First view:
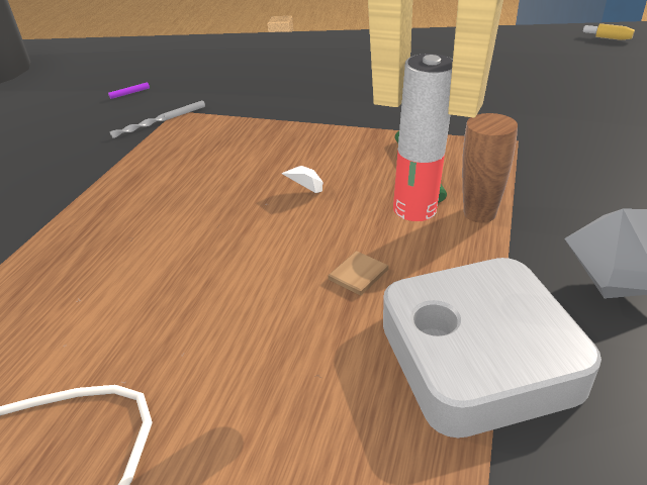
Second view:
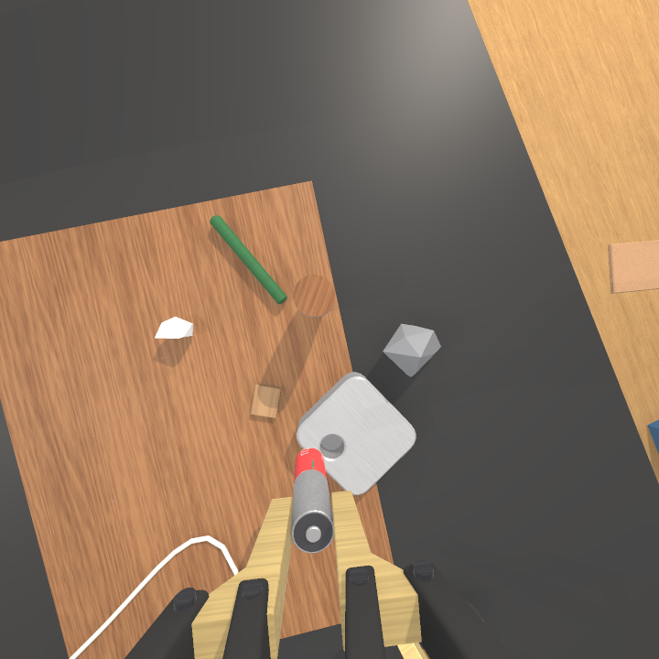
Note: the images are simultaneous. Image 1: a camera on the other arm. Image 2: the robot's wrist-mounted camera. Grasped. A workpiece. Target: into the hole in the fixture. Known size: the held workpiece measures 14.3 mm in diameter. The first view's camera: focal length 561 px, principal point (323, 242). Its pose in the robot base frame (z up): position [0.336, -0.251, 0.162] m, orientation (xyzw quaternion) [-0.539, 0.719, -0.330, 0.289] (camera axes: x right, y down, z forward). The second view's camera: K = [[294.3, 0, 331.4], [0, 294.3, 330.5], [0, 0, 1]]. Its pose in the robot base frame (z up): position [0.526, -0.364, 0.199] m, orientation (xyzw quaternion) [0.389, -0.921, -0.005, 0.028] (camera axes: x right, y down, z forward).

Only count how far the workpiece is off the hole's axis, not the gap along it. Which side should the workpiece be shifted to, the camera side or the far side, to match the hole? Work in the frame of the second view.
The far side, 9.5 mm.
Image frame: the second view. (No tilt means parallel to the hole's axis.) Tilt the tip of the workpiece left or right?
Right
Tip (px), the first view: (414, 209)
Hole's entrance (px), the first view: (435, 317)
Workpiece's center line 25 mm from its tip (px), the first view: (422, 142)
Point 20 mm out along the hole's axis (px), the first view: (439, 275)
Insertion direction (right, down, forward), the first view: [0.06, 0.79, 0.61]
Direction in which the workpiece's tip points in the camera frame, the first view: [0.01, 0.77, 0.63]
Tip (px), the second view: (309, 461)
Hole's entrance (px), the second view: (332, 447)
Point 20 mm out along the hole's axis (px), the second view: (334, 462)
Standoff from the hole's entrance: 36.8 mm
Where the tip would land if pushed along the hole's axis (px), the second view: (311, 433)
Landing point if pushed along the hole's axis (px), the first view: (410, 290)
